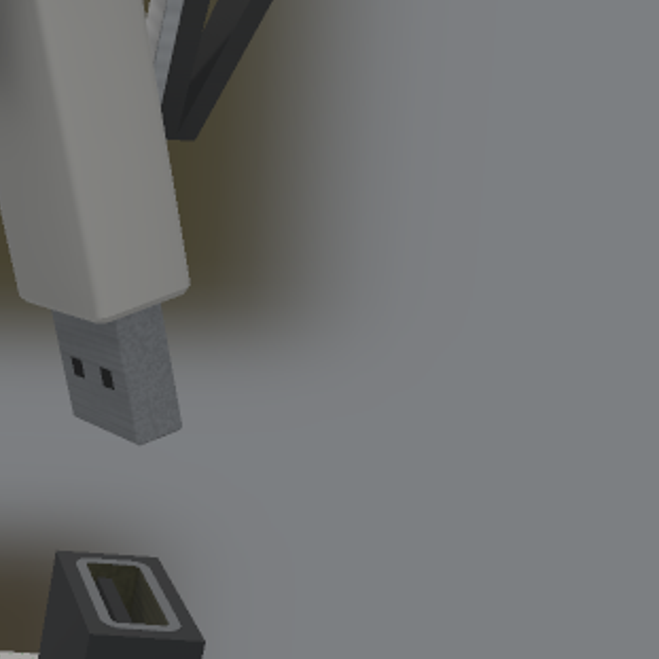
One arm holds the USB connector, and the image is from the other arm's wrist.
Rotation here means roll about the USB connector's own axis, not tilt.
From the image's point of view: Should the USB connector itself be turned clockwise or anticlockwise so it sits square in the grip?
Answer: Clockwise
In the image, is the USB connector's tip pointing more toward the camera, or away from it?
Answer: Away
